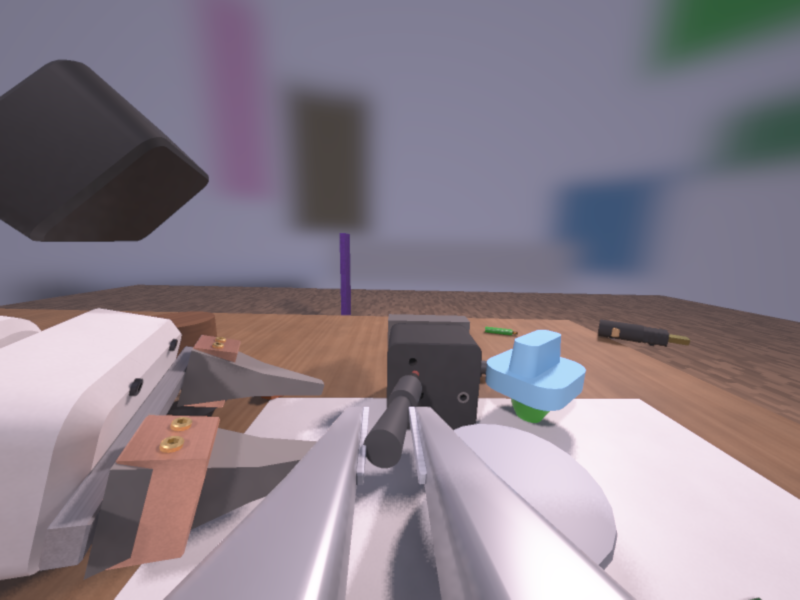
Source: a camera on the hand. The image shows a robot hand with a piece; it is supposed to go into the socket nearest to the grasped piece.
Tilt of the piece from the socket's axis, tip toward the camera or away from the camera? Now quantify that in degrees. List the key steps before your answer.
Tip at [415, 374]
50 mm back along its center line: [396, 416]
If it were straight, that would be at [420, 435]
The difference has a component of 18.6 px toward the camera
At about 2.34 px/mm, that's 18.6 / 2.34 = 7.9 mm
Its back end leans asin(7.9 / 50) = 9° that way, so its tip points away from the camera
Final answer: 9° away
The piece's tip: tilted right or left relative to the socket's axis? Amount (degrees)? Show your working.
Tip at [415, 374]
50 mm back along its center line: [396, 416]
If it were straight, that would be at [420, 435]
The difference has a component of 22.4 px left
At about 2.63 px/mm, that's 22.4 / 2.63 = 8.5 mm
Its back end leans asin(8.5 / 50) = 10° that way, so its tip points right
Final answer: 10° right
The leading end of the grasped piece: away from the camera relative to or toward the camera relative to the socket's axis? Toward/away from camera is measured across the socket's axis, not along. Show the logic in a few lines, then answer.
Tip at [415, 374], socket at [412, 362]
Gap along the axis ≈ 11.9 mm
Pushed straight in, it lands at [414, 365]
Its miss has a component of 3.5 px away from the camera
Scale that way ≈ 1.56 px/mm
Offset = 3.5 / 1.56 = 2.2 mm
Final answer: away
